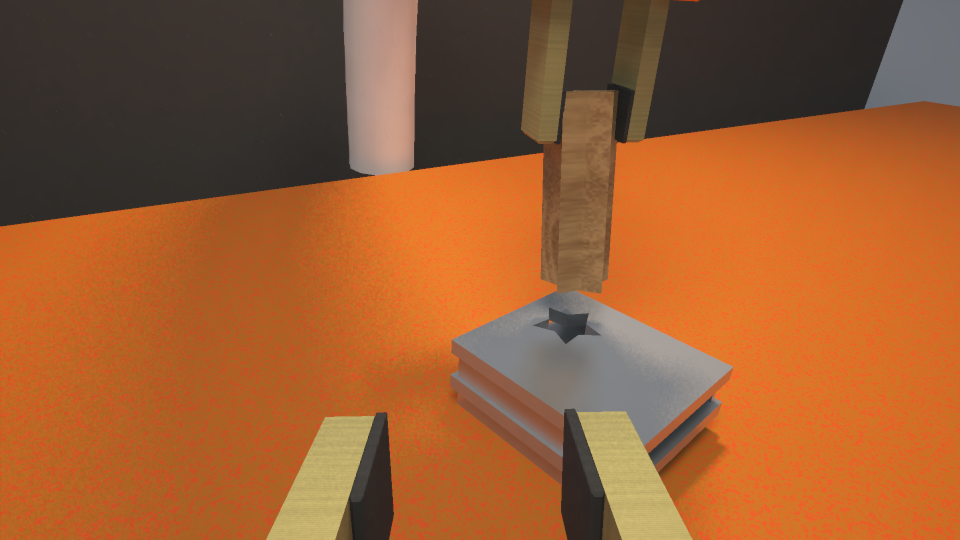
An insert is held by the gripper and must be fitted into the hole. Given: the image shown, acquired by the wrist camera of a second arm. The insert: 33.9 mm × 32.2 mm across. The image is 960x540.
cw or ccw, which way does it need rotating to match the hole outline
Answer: ccw

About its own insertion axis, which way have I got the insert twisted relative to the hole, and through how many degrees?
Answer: Clockwise, through 28 degrees.

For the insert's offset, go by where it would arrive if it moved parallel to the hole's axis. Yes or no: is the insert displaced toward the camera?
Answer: No

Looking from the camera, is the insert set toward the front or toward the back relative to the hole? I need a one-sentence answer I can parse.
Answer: It is set toward the back.

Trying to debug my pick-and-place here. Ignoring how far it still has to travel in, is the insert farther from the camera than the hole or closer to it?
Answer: Farther

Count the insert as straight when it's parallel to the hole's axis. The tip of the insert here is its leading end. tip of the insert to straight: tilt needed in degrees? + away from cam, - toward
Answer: +6°

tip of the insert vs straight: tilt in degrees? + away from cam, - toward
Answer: -6°

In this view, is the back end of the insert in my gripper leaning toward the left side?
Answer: Yes

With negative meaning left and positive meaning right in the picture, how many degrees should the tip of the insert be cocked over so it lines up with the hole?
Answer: -5°

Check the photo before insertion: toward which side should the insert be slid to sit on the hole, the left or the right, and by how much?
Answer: The left, 0.9 mm
